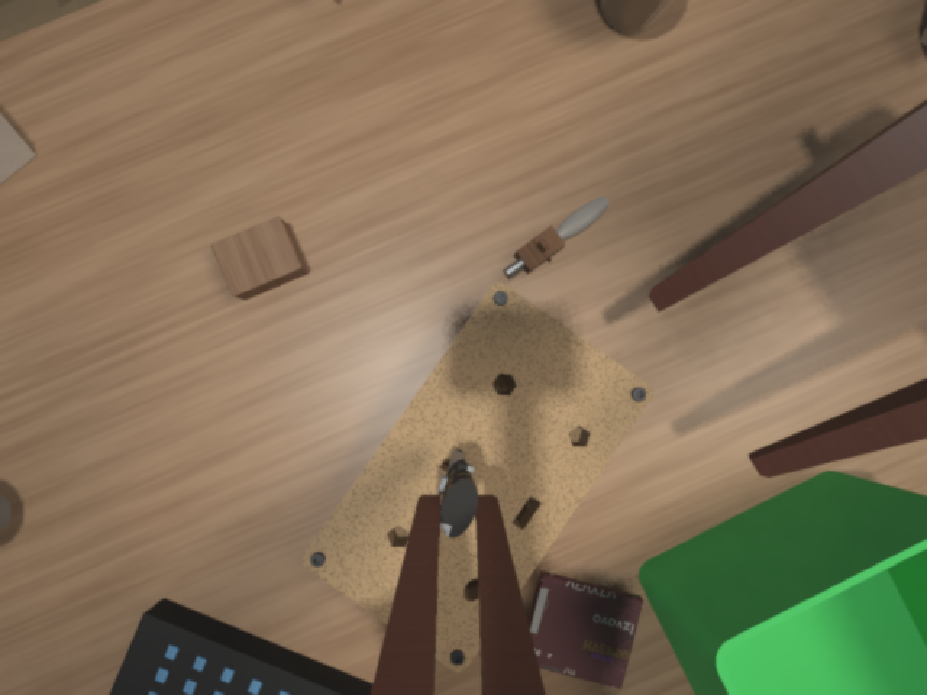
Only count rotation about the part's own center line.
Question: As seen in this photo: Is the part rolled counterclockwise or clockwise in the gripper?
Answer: clockwise

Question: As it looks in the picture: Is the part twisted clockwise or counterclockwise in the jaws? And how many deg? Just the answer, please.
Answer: 16° clockwise

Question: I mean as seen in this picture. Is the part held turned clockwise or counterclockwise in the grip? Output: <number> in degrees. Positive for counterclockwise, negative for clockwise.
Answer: -16
